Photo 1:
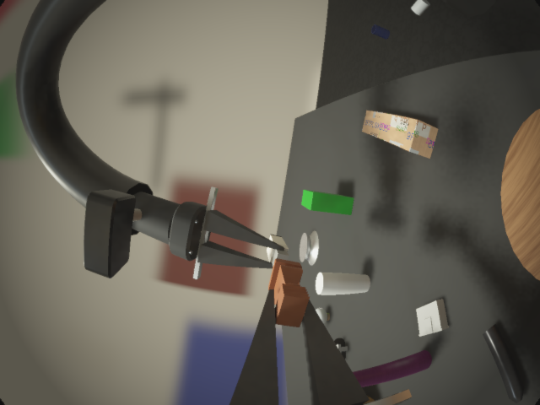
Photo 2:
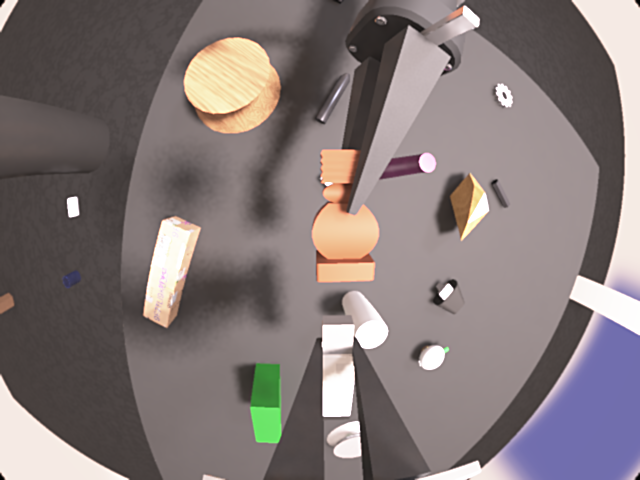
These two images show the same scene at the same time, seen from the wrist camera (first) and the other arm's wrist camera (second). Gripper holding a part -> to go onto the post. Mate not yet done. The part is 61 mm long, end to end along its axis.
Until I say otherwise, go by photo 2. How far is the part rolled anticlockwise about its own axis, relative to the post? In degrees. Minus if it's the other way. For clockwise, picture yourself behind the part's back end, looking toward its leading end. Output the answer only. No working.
2
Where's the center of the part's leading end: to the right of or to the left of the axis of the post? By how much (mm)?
Right, 2 mm
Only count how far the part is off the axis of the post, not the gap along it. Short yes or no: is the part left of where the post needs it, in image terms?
No
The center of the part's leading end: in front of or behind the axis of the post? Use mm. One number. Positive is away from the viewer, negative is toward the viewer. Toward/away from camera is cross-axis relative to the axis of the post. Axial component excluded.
0
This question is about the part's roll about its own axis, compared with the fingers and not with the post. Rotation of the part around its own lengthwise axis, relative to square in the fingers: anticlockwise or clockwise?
Clockwise
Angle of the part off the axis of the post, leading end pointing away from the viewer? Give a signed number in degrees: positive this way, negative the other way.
4
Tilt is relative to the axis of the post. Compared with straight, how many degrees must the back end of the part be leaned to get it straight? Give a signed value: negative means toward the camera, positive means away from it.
+4°
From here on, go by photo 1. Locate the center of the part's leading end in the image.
(284,275)
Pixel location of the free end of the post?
(281,262)
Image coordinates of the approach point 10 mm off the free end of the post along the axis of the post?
(282,265)
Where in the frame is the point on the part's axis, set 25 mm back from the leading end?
(286,287)
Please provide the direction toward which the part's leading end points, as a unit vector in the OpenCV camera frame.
[-0.01, -0.03, 1.00]
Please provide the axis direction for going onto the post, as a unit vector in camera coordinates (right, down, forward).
[-0.07, -0.05, 1.00]
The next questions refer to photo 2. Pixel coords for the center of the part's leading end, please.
(343,272)
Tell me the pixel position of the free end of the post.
(337,320)
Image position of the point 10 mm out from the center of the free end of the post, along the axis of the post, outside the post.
(338,304)
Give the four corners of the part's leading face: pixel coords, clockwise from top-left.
(315,265), (365,264), (374,280), (316,282)
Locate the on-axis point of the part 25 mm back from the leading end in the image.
(344,225)
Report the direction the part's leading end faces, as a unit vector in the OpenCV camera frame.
[0.01, 0.97, 0.26]
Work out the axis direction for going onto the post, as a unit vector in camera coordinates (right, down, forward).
[0.00, 0.98, 0.20]
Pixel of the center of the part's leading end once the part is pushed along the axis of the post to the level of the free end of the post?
(341,320)
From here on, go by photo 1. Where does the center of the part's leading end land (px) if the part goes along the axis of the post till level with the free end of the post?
(280,264)
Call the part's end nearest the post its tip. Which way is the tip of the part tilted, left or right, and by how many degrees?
Right, 3 degrees
